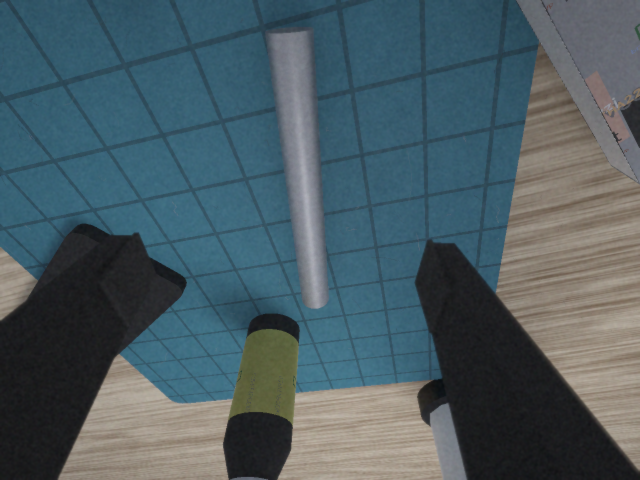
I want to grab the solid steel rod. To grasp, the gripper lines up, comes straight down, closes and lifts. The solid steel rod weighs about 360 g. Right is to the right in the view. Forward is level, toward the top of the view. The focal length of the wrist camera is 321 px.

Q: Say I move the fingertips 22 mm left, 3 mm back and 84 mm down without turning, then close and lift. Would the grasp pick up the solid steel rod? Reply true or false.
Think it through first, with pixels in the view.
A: Open fingertips: (178, 150) and (337, 154)
Their height above the table: 6 mm
Way in: clear.
The fingers overlap it by 13 mm from their tips.
Width at the pads: 22 mm
Once gripped, the pads press on it head-on.
Weight: about 360 g
Center of mass: (306, 201), 27 mm horizontally from the middle of where it's gripped
The pads can hold that.
Answer: true

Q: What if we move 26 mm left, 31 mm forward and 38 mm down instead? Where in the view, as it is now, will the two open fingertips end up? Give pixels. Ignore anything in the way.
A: (86, 107) and (332, 114)

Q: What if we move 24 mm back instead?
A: (172, 308) and (406, 313)
